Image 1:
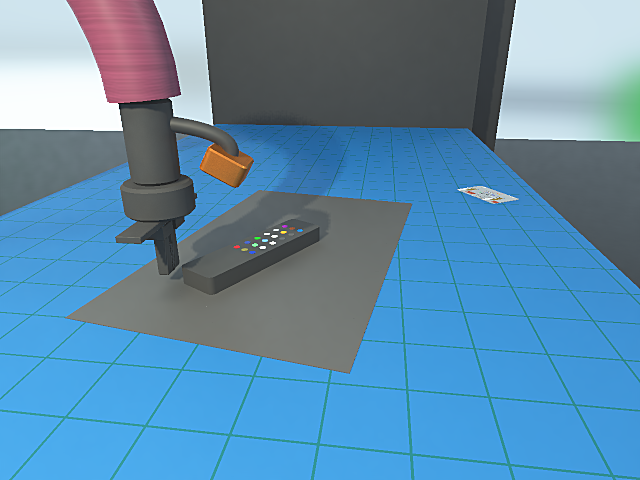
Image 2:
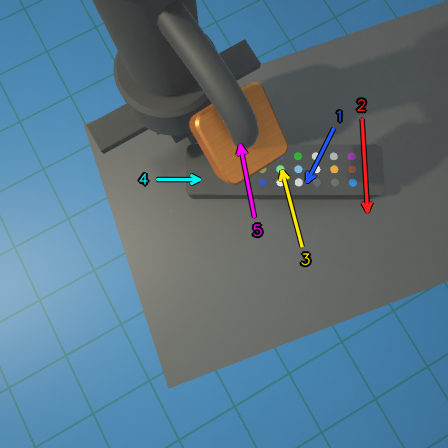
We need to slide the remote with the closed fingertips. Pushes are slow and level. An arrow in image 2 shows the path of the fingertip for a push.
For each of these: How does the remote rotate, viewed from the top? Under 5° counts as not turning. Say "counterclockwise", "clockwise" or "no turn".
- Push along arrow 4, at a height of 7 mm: no turn
